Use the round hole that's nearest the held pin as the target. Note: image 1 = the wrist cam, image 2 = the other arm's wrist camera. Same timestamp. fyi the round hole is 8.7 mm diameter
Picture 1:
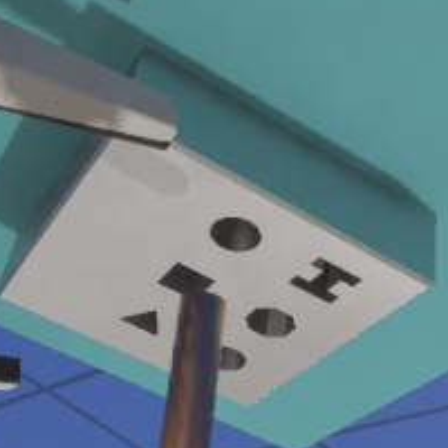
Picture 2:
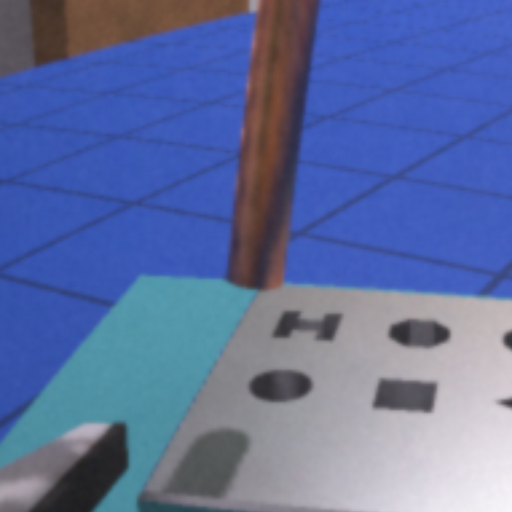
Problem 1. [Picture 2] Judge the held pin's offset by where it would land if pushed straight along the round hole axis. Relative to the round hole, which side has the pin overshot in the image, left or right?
Left

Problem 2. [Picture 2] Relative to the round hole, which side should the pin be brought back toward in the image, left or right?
Right

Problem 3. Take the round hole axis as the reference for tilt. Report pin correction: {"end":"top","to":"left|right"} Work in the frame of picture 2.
{"end":"top","to":"left"}

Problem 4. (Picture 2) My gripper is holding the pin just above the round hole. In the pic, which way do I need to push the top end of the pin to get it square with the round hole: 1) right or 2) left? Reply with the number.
2

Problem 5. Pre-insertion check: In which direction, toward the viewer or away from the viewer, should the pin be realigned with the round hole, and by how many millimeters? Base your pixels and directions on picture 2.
Away from the viewer, 4 mm

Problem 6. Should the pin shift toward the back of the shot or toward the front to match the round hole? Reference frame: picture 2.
Toward the back

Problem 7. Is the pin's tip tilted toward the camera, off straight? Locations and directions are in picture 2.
Yes.
